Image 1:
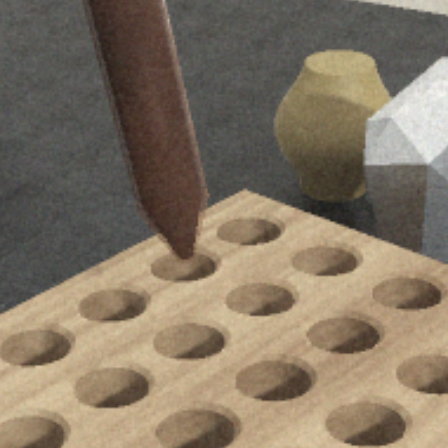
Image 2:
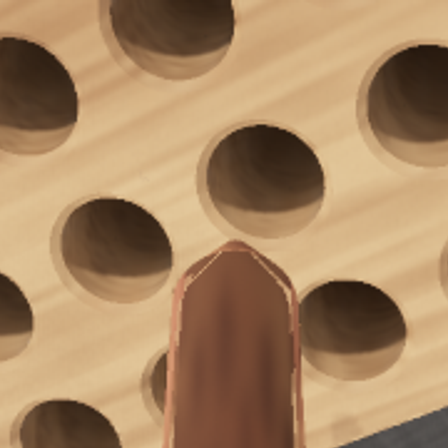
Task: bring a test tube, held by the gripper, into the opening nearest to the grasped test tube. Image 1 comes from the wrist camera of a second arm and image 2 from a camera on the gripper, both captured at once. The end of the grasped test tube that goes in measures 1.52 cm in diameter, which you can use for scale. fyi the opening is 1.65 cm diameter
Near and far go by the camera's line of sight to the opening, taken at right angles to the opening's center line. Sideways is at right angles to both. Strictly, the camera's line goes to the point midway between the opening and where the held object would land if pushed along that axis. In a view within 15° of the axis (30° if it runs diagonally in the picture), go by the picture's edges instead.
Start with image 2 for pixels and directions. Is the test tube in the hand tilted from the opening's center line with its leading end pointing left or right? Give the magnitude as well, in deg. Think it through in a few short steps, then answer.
Leading end at (235, 253)
30 mm back along its center line: (234, 381)
If it were straight, that would be at (183, 374)
The difference has a component of 49.6 px right
At about 8.98 px/mm, that's 49.6 / 8.98 = 5.5 mm
Its tail end leans asin(5.5 / 30) = 11° that way, so its leading end points left
Answer: left, 11°

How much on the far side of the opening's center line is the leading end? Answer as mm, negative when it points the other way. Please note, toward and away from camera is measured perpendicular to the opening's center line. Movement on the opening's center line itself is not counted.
0.1
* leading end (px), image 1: (186, 258)
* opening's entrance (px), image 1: (188, 337)
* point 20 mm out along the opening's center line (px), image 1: (186, 257)
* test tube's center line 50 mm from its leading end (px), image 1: (131, 33)
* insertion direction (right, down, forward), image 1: [0.02, 0.77, 0.63]
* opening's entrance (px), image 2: (263, 186)
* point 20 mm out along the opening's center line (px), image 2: (235, 253)
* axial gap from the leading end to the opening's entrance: 19.7 mm
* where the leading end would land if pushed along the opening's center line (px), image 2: (263, 187)
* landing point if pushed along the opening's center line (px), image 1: (188, 337)

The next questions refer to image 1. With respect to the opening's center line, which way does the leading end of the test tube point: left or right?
right

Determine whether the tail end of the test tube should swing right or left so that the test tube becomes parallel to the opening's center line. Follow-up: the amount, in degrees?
right, 11°
